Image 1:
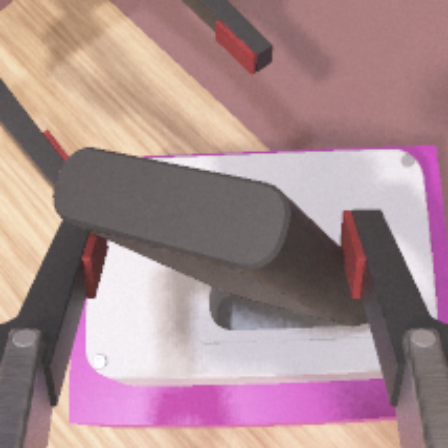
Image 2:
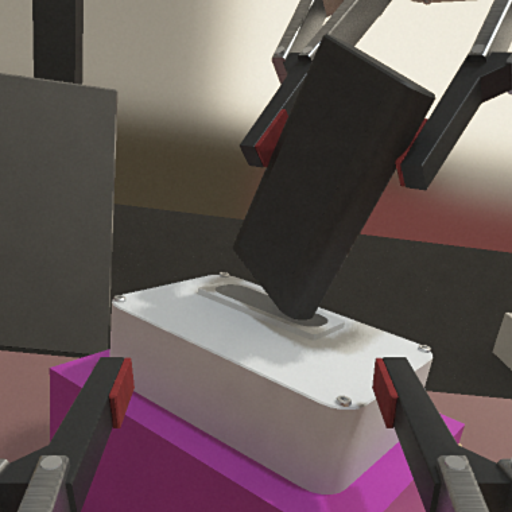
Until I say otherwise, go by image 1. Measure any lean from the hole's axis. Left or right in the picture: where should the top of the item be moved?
Right

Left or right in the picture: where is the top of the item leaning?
Left

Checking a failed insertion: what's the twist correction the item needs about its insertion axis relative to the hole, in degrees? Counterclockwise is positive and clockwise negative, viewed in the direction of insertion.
20°

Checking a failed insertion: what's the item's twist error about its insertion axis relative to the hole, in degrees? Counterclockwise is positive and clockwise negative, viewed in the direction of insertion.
-20°

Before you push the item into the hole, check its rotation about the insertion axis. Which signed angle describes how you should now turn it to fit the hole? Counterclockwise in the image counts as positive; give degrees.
+20°

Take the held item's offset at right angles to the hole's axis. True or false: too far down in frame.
False

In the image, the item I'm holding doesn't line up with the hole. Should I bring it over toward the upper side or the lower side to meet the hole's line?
lower

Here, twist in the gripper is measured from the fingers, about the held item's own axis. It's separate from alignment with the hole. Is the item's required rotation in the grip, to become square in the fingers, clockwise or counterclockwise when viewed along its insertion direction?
Counterclockwise
